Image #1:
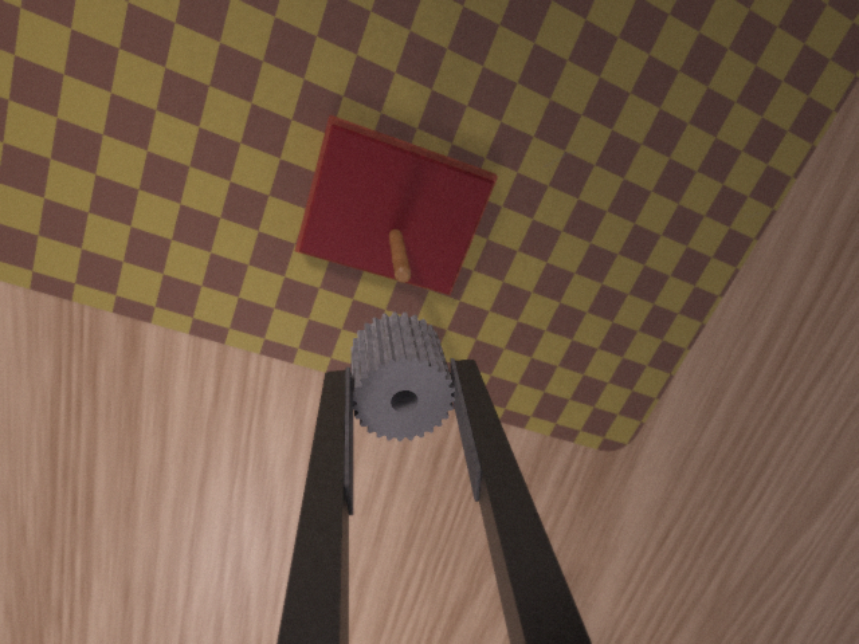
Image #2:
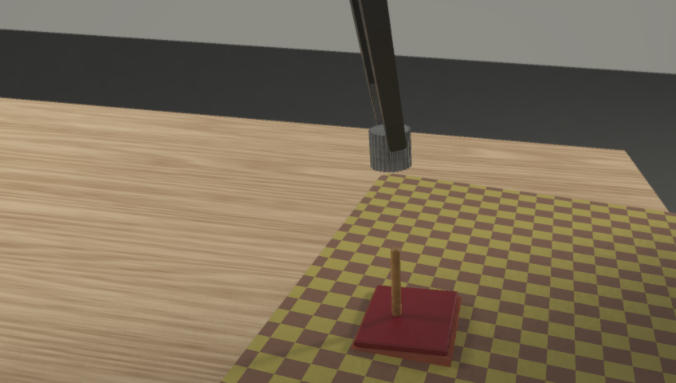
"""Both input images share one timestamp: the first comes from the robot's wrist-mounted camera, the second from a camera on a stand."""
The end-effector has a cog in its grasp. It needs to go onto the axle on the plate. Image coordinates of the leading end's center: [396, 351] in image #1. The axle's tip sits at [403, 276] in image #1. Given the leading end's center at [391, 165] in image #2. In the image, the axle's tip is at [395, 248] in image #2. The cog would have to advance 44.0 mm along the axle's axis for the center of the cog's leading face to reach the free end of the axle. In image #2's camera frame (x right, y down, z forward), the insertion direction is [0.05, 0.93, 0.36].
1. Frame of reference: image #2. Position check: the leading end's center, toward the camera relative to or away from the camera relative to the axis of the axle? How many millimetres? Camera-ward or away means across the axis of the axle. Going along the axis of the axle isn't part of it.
Away, 4.7 mm
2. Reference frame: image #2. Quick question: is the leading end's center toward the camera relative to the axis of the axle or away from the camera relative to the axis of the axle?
Away
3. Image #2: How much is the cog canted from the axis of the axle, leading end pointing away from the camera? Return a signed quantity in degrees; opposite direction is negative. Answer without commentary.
2
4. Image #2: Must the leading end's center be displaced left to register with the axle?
No
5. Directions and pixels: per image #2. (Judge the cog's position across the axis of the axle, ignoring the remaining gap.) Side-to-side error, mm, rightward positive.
-1.2 mm
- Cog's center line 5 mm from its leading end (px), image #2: [390, 156]
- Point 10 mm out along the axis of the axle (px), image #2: [394, 230]
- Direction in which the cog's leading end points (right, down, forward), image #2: [0.07, 0.92, 0.39]
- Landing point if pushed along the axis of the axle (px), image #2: [392, 244]
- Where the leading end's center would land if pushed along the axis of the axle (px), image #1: [387, 278]
